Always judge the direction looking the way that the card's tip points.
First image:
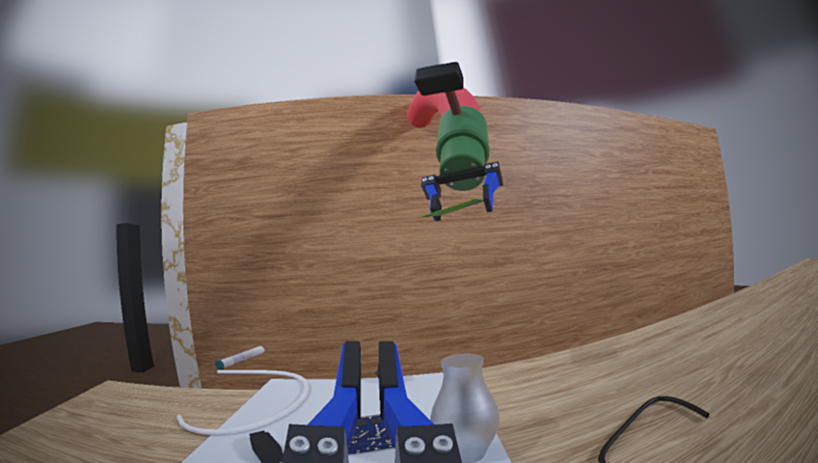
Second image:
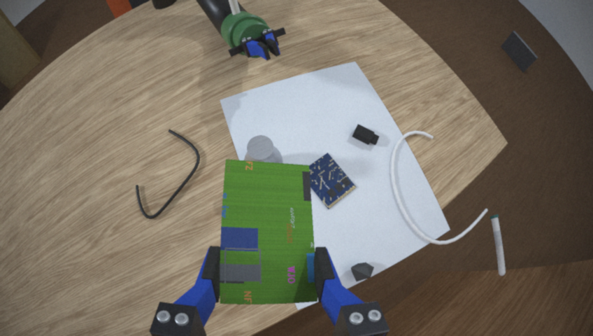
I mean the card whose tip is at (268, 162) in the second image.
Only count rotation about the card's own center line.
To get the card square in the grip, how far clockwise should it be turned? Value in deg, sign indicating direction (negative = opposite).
-8
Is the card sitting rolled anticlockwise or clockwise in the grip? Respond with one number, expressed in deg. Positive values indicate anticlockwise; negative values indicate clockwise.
-8
